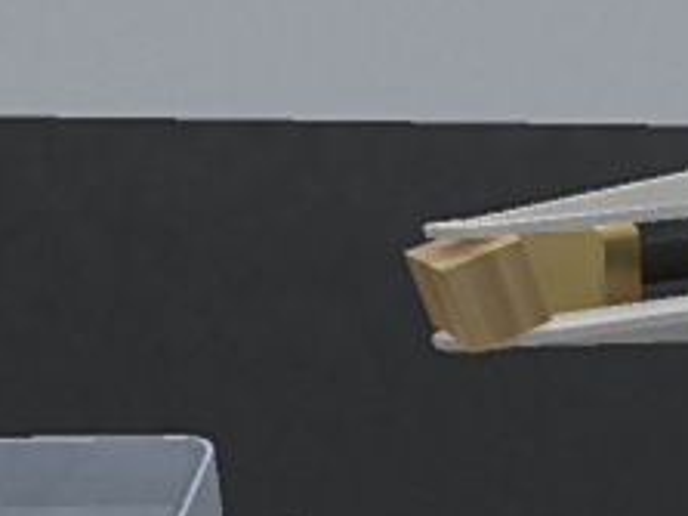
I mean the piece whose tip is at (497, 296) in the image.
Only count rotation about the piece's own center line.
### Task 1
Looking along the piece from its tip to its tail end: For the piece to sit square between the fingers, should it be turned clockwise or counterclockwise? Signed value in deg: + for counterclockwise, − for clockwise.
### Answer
-17.2
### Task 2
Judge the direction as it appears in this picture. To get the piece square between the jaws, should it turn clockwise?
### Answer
Yes
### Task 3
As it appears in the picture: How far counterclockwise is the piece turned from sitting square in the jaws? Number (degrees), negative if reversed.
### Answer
+17.2
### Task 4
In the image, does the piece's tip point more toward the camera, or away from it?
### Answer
Toward
